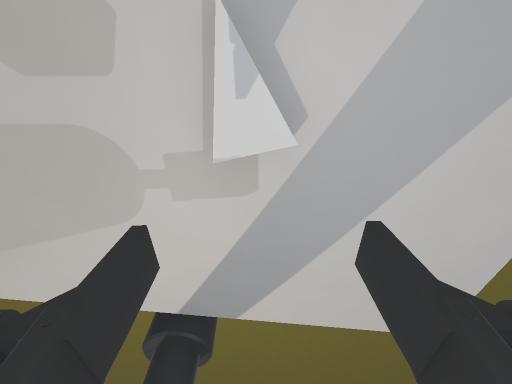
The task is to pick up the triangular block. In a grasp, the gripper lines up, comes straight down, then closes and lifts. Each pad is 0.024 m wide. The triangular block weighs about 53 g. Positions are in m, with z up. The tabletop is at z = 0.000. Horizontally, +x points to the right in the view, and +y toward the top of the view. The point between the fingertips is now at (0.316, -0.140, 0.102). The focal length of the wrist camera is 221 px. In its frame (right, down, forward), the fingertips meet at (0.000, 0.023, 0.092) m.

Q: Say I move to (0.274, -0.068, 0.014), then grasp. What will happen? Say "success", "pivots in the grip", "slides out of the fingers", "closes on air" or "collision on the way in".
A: collision on the way in

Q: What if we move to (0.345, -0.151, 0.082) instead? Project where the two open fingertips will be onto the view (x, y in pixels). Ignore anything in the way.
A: (229, 237) and (395, 234)
